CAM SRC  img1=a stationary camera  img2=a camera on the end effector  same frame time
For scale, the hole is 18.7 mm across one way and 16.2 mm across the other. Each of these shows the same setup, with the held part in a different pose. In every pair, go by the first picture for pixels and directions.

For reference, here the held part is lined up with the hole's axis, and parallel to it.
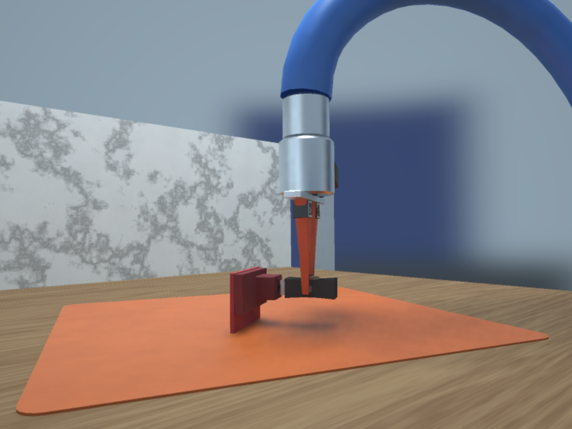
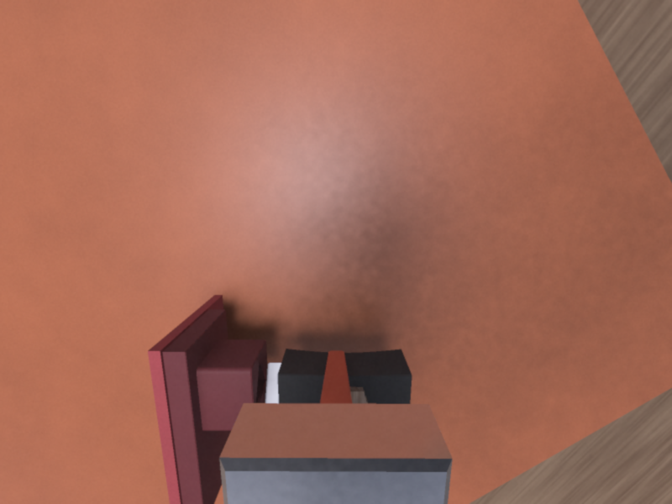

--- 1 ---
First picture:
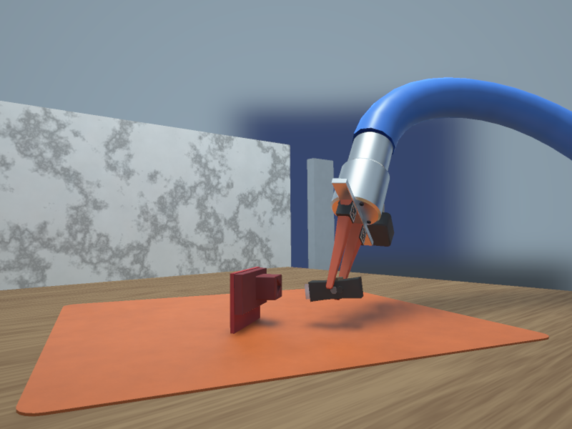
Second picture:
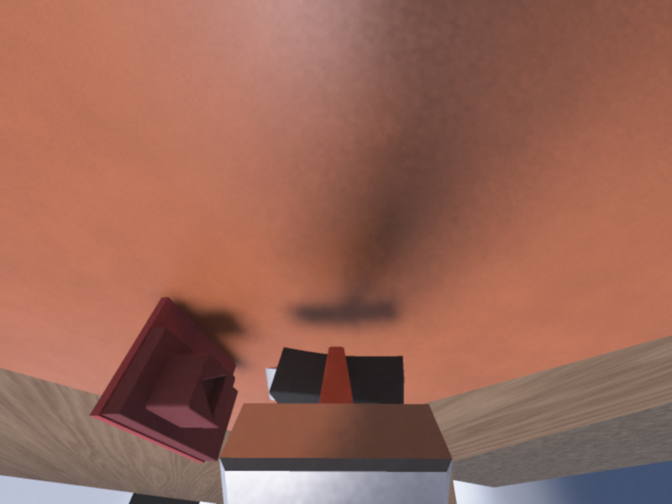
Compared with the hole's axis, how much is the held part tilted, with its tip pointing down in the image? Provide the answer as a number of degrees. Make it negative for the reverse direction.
5
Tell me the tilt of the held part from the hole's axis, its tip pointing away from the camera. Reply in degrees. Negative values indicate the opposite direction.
3
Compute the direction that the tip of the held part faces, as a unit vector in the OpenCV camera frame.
[-0.95, 0.12, 0.29]

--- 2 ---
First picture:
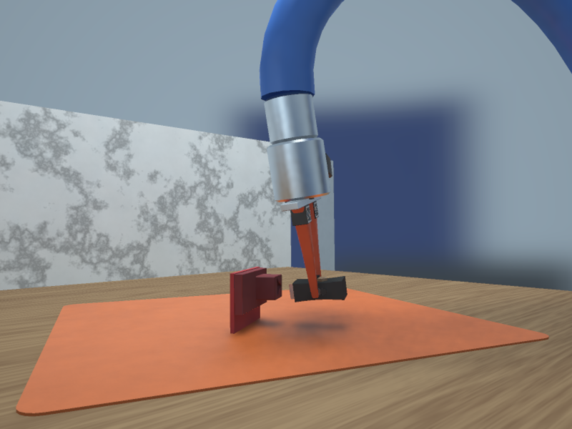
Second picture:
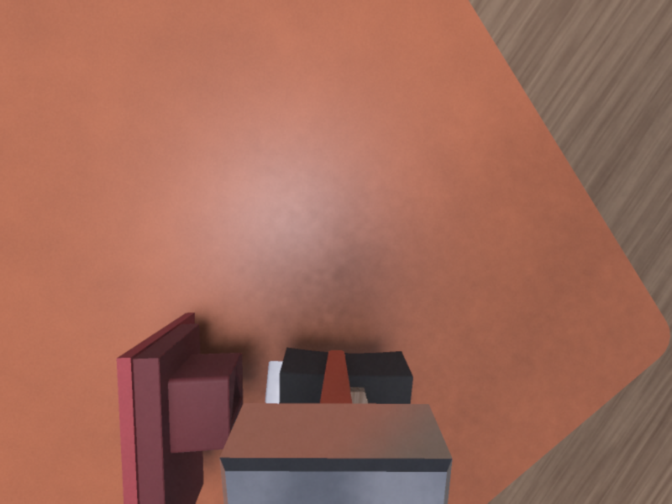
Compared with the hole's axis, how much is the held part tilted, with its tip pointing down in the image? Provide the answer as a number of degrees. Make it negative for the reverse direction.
4
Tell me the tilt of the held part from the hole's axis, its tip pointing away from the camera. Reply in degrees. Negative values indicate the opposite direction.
3
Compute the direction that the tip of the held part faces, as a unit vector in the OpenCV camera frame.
[-0.95, 0.10, 0.29]

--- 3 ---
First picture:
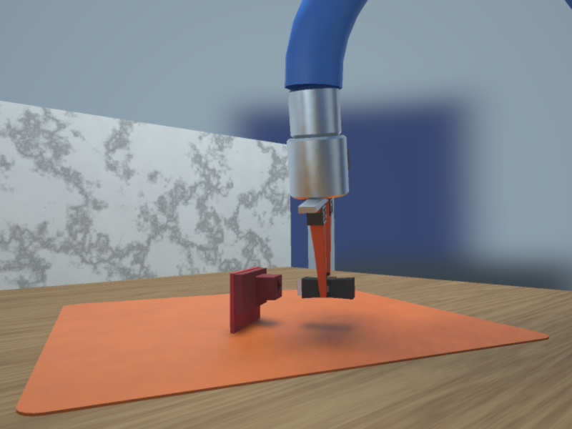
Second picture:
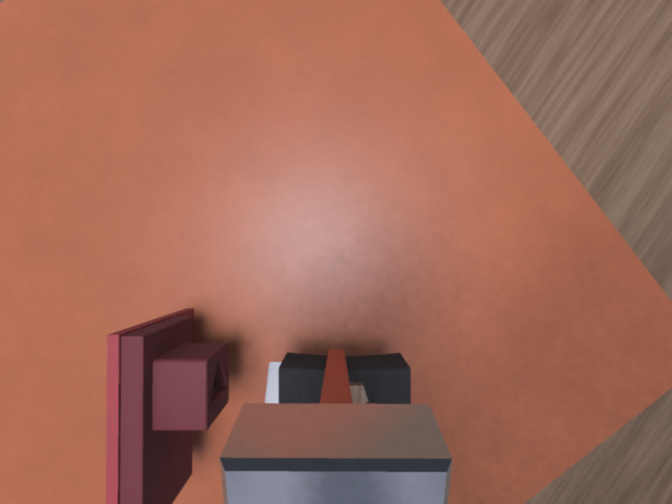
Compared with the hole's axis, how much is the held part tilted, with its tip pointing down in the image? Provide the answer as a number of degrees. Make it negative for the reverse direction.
0
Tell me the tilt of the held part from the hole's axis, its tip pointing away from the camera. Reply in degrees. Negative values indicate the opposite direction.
0
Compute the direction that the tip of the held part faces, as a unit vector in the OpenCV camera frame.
[-0.97, 0.03, 0.26]
